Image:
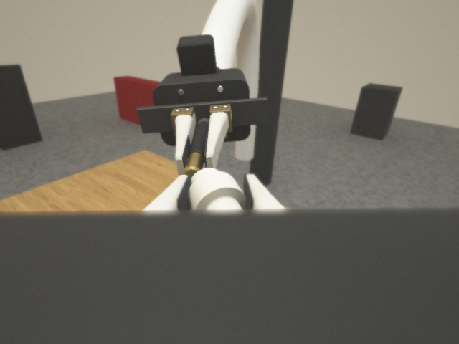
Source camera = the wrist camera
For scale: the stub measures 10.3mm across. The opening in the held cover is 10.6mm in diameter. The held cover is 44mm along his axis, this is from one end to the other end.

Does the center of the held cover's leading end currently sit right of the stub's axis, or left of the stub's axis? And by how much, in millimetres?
right, 8.1 mm
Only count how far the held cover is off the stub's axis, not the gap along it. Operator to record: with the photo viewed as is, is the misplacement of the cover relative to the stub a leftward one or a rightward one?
Rightward
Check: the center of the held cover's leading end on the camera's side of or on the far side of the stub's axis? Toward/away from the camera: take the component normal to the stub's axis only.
camera's side
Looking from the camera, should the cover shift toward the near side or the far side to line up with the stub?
Far side
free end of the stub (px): [192, 175]
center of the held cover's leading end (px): [206, 182]
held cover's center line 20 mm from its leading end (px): [219, 207]
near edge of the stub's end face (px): [193, 169]
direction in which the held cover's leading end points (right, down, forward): [-0.35, -0.52, 0.78]
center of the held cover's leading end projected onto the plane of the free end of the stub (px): [209, 162]
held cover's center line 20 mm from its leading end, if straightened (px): [202, 207]
